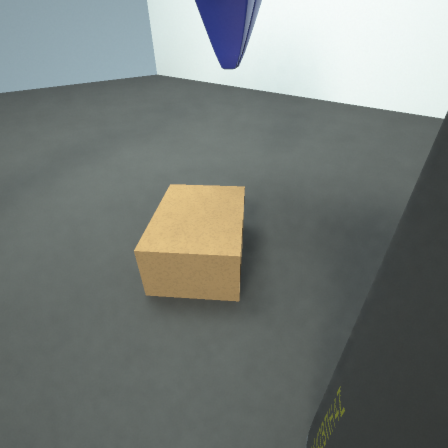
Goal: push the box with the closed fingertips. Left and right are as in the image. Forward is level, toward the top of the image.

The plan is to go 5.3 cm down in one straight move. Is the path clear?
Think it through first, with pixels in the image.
Path of the gripper's tip: (230, 68) to (230, 147)
Height above the table: 10.4 cm to 5.1 cm
Nothing is in the way.
Answer: Yes.
